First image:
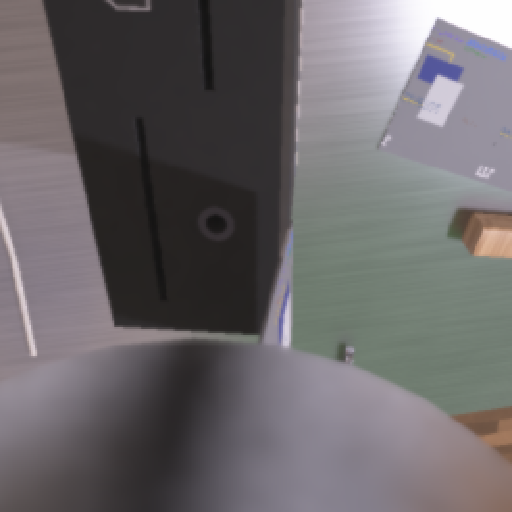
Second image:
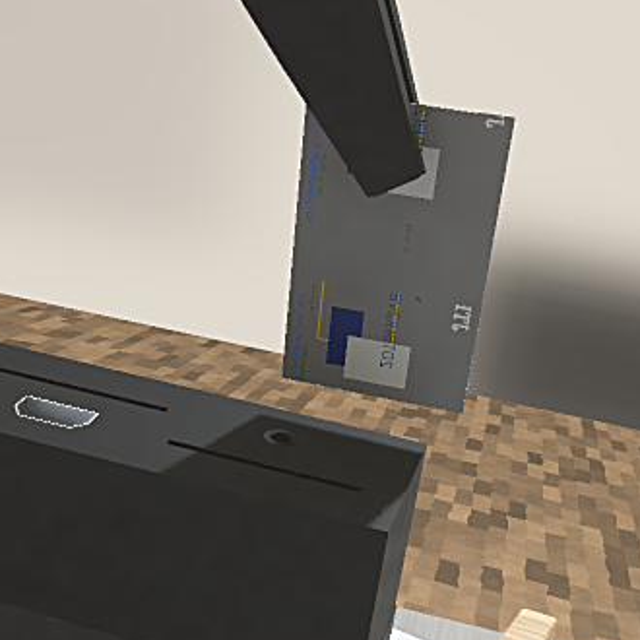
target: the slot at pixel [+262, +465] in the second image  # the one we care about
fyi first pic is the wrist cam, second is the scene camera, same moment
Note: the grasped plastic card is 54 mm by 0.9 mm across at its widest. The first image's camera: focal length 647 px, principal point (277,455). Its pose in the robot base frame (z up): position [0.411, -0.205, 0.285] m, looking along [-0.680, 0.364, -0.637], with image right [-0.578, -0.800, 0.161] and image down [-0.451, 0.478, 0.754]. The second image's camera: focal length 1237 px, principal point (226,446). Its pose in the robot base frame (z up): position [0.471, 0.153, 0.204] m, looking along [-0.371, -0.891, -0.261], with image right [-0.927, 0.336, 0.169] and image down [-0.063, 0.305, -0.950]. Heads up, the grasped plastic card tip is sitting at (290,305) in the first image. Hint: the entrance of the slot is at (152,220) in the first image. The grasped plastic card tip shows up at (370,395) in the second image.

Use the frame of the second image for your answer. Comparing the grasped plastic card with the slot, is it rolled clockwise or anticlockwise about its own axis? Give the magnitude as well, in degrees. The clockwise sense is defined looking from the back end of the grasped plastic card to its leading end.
1° anticlockwise
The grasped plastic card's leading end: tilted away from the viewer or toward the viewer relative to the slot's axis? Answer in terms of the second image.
away
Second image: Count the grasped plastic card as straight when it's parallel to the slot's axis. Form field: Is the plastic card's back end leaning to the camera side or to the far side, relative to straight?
The back end leans 4° to the camera side.
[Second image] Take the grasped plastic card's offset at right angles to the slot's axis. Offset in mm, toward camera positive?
-35.6 mm
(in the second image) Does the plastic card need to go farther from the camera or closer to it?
Closer to the camera, by 35.6 mm.
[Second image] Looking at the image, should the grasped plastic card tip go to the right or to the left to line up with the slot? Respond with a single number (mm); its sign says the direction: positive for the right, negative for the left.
-27.2
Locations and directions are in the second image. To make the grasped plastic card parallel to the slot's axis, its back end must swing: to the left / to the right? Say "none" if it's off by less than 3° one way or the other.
none
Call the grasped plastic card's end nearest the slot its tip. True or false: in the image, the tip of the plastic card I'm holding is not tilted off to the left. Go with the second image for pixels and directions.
True
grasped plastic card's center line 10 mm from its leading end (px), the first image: (285,326)
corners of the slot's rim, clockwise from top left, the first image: (133,118), (142,119), (167,301), (160,301)
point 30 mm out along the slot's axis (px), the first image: (129,282)
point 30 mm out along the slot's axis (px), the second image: (275,364)
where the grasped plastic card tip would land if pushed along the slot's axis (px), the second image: (366,423)
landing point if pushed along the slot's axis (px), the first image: (291,287)
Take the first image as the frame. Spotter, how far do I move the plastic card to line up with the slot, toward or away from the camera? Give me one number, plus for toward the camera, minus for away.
+10.3 mm
